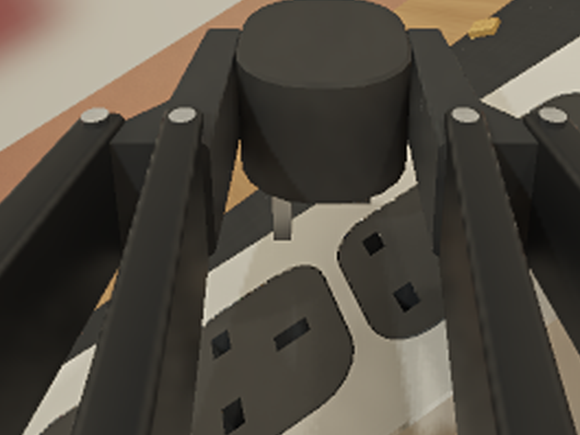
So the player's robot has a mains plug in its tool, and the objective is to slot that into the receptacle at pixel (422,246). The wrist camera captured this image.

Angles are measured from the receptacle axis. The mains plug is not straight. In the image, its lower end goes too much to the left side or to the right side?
left
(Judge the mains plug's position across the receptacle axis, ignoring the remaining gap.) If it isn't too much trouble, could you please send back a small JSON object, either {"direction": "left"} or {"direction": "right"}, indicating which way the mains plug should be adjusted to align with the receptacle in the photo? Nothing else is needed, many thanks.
{"direction": "right"}
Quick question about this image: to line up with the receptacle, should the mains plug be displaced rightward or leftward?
It should be displaced rightward.
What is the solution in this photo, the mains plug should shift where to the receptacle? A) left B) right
B
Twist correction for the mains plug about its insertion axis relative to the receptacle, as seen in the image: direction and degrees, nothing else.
counterclockwise 18.1°
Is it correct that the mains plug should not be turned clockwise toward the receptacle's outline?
Yes
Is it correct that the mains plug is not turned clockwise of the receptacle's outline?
No
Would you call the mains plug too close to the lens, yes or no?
No
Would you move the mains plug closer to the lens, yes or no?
Yes
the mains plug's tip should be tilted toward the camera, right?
yes
